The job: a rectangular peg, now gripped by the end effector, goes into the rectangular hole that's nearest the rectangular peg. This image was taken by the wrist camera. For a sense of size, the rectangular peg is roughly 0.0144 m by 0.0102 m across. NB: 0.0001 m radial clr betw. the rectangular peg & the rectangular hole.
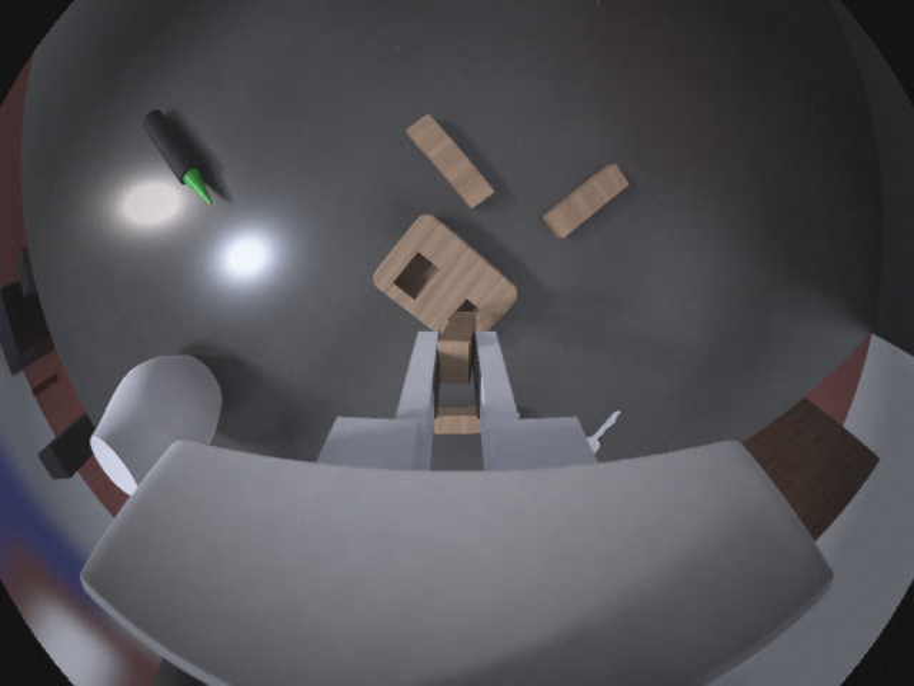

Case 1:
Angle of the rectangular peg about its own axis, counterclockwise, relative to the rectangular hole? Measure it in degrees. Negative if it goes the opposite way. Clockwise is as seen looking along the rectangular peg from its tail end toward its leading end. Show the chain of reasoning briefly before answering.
Across its leading end, its midline runs from (456, 325) to (474, 326)
Matched to the rectangular hole, that would run from (458, 319) to (472, 332)
So it's rolled about 41° counterclockwise
Answer: 41

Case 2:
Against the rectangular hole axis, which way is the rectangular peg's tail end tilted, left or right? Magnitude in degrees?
left, 6°

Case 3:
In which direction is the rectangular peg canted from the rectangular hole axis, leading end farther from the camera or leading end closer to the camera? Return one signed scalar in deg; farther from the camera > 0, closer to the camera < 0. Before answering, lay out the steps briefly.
Leading end at (465, 326)
50 mm back along its center line: (455, 358)
If it were straight, that would be at (476, 374)
The difference has a component of 19.1 px closer to the camera
At about 2.69 px/mm, that's 19.1 / 2.69 = 7.1 mm
Its tail end leans asin(7.1 / 50) = 8° that way, so its leading end points farther from the camera
Answer: 8

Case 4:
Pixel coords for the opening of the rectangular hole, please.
(465, 315)

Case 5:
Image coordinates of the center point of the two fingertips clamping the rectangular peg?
(457, 347)

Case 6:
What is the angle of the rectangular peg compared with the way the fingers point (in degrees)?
11°

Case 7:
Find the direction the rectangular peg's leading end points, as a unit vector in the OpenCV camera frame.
[0.09, -0.27, 0.96]

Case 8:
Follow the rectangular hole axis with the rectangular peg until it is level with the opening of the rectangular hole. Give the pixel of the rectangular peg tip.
(463, 317)
